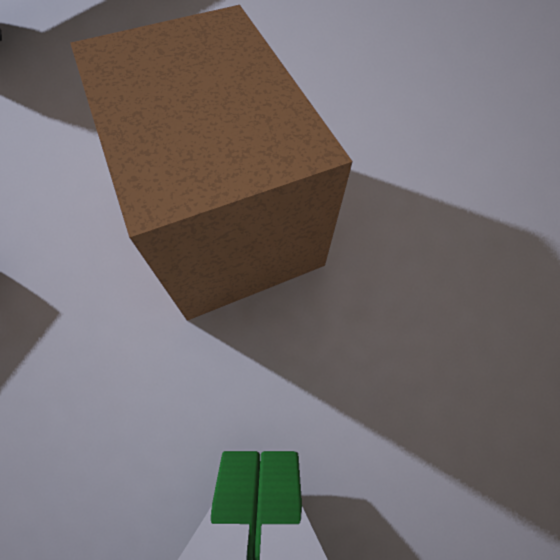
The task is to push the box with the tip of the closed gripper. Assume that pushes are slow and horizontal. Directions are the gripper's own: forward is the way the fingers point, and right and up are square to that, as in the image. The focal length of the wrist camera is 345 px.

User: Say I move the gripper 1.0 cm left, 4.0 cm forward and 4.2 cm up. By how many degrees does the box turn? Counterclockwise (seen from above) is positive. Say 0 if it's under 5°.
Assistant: 0
